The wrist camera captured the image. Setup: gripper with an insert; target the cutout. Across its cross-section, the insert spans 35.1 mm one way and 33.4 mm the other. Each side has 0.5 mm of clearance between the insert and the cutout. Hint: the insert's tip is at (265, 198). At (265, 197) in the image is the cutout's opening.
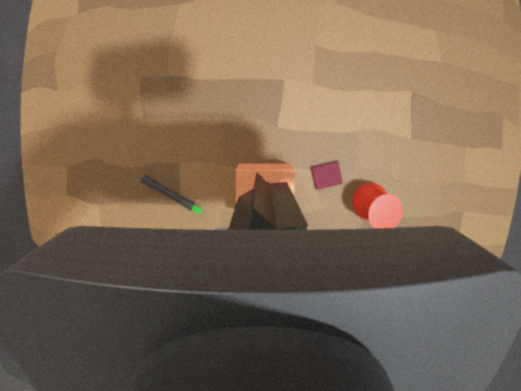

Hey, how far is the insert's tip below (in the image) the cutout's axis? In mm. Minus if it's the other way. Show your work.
Tip at (265, 198), cutout at (265, 197)
Gap along the axis ≈ 10.9 mm
Pushed straight in, it lands at (264, 194)
Its miss has a component of 2.7 px up in the image
Scale that way ≈ 1.38 px/mm
Offset = 2.7 / 1.38 = 2.0 mm
Final answer: -2.0
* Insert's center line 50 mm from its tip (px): (266, 221)
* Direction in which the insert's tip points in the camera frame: [0.00, -0.23, 0.97]
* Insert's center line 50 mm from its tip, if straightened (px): (266, 221)
